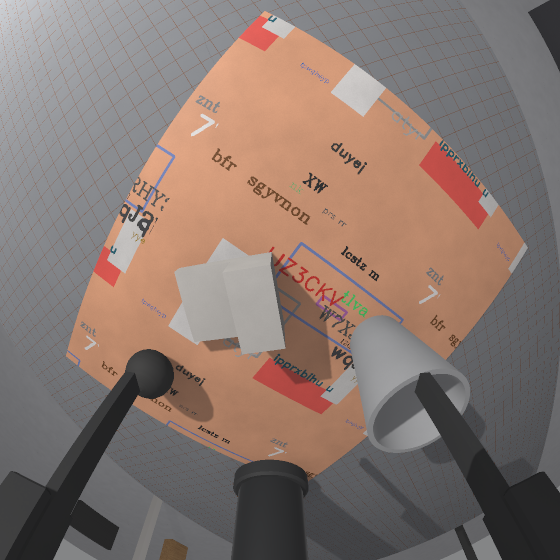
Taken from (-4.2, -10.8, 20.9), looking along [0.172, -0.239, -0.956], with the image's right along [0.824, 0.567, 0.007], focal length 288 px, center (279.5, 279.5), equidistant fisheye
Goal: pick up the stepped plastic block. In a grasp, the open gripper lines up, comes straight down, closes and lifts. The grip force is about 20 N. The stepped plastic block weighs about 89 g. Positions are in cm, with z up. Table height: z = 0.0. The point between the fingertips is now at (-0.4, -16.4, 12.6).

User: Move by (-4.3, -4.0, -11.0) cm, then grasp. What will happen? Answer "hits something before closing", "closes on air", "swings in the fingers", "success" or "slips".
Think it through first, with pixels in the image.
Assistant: Open fingertips: (134, 300) and (273, 302)
Their height above the table: 1.5 cm
Way in: a finger hits the stepped plastic block at (278, 320).
Answer: hits something before closing

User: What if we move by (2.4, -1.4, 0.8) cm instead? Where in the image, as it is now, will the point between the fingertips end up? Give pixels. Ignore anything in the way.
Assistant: (306, 448)

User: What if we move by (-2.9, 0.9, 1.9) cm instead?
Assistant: (209, 363)

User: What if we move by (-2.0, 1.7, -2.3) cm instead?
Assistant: (260, 303)

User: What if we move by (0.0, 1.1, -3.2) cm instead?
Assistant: (291, 329)
